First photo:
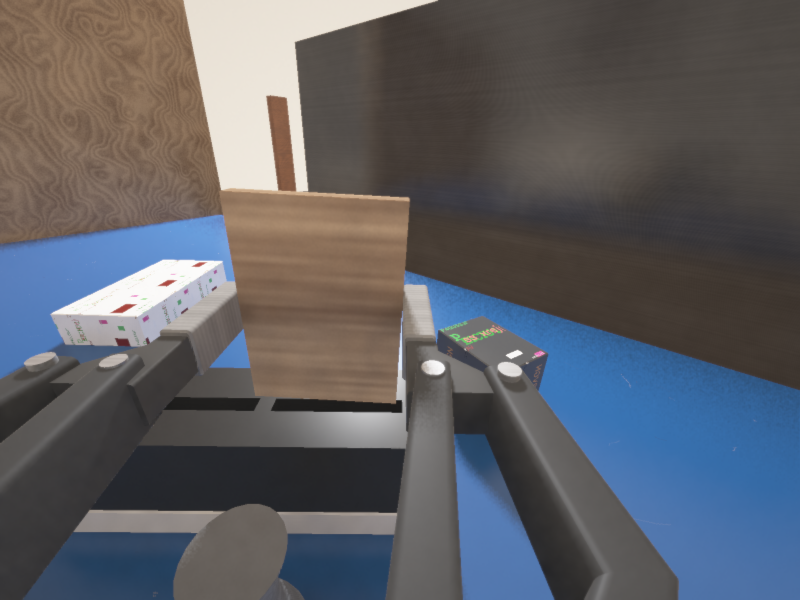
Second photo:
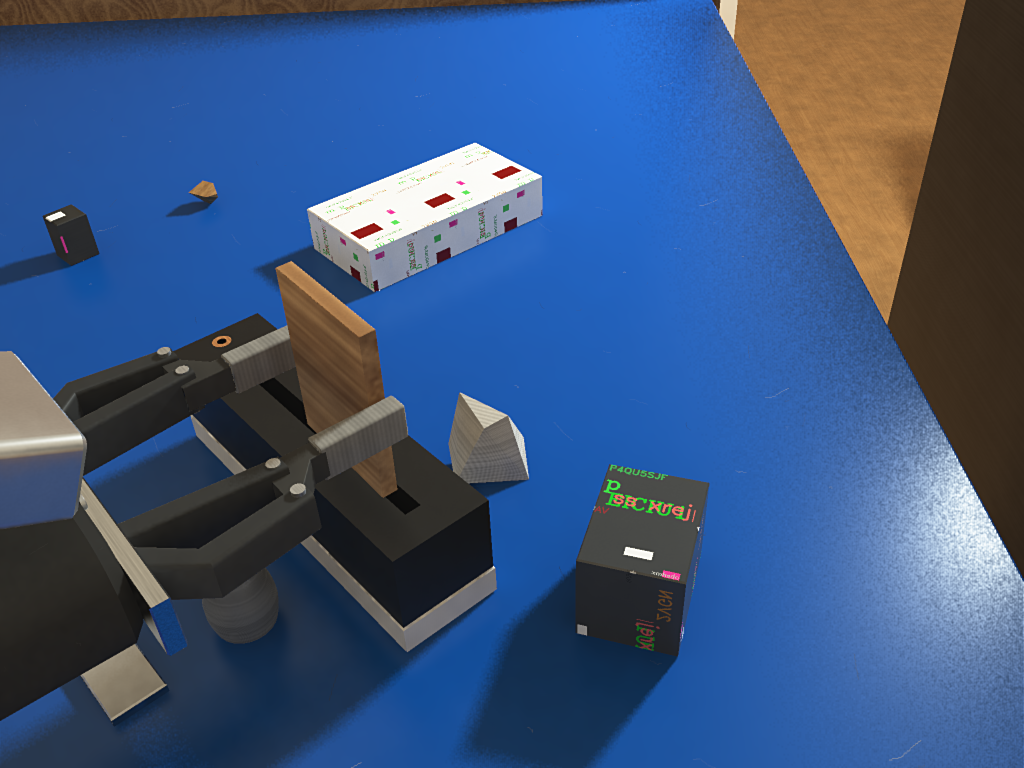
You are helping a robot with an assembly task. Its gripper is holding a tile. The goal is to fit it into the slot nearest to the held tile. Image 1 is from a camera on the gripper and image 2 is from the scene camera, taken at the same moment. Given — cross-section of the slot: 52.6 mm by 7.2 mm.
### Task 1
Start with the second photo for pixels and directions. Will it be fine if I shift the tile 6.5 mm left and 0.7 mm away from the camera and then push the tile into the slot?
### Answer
No. That move goes the wrong way. Move the tile 6.5 mm right and 0.7 mm away from the camera. Then slide it straight in.
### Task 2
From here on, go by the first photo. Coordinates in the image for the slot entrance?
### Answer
[338, 405]
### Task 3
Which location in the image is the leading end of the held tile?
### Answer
[327, 394]
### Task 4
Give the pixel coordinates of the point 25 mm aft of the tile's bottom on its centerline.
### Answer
[324, 337]
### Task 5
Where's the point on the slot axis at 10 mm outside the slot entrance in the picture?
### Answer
[336, 386]
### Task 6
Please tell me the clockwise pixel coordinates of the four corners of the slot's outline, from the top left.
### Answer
[276, 398], [402, 400], [402, 412], [270, 411]
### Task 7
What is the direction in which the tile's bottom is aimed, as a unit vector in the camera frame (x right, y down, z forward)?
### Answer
[-0.05, 0.90, 0.43]
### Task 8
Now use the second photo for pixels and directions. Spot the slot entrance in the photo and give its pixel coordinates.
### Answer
[371, 473]
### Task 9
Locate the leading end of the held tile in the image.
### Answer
[351, 455]
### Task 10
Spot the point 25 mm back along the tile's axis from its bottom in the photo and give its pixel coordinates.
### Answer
[342, 405]
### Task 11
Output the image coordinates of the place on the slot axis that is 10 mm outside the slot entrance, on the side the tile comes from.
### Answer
[368, 454]
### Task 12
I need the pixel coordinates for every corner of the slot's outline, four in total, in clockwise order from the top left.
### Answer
[326, 444], [341, 435], [420, 505], [405, 514]
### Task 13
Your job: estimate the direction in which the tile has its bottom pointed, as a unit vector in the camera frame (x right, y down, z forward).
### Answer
[0.02, 0.76, 0.65]
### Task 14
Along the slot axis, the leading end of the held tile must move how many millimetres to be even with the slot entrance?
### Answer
11.4 mm
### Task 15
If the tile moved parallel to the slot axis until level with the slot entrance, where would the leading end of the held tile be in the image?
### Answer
[355, 477]
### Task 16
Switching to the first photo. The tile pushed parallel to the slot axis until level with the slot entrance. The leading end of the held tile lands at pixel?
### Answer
[329, 416]
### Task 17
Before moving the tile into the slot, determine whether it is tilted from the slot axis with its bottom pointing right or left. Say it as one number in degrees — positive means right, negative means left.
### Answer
-2
